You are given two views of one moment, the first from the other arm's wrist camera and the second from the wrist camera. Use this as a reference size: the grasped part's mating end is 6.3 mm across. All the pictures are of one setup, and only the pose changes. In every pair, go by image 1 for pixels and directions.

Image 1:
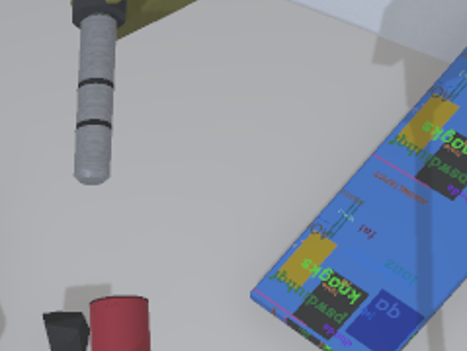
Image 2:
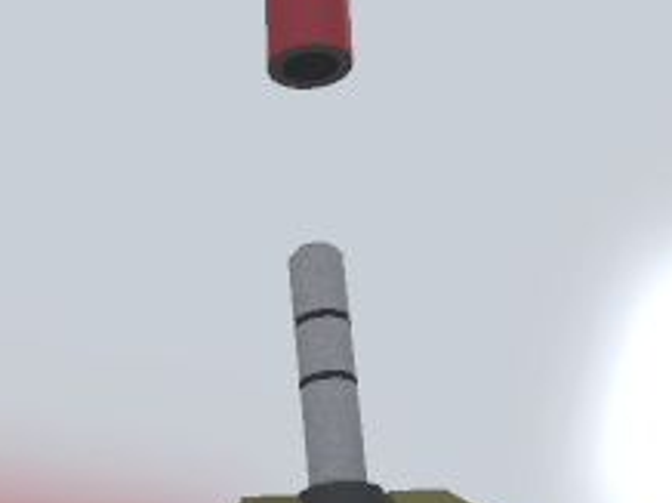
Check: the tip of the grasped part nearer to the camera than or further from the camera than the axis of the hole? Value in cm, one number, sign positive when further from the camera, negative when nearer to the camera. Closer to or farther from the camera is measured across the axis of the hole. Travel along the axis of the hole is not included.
-0.1
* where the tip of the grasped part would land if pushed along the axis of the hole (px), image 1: (96, 303)

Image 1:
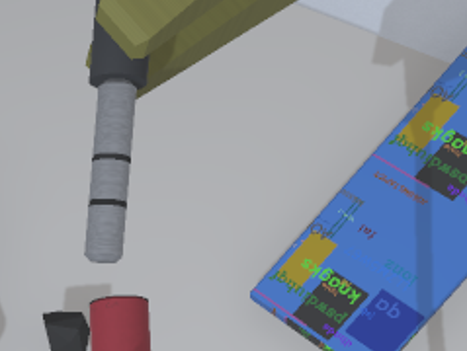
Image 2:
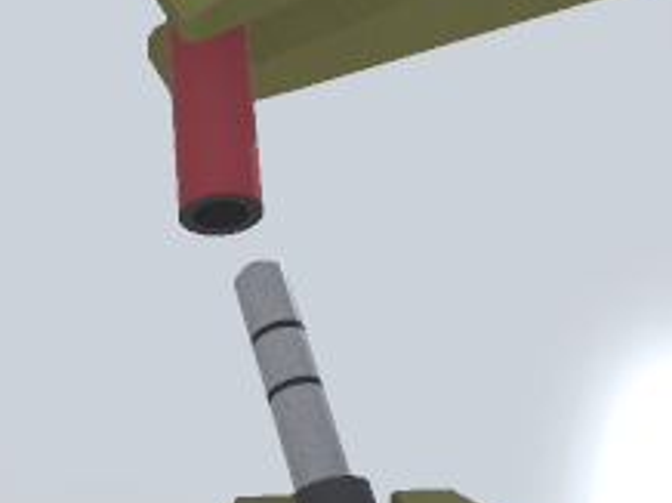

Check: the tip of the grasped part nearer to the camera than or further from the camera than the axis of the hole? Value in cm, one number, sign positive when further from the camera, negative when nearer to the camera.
-0.5
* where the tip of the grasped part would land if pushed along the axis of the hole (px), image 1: (104, 297)

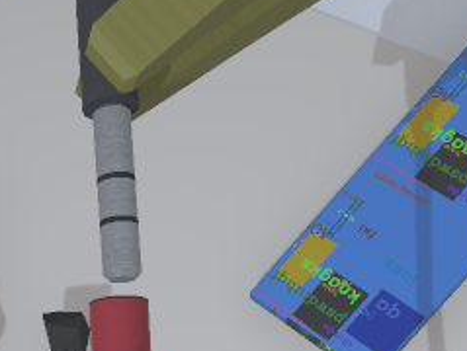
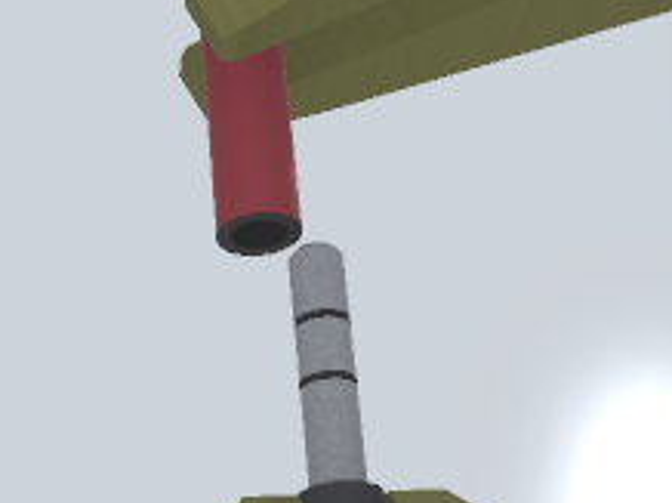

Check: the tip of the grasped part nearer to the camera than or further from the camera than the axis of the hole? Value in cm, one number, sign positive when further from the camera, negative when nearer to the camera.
-0.6
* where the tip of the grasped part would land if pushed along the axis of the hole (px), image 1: (123, 293)
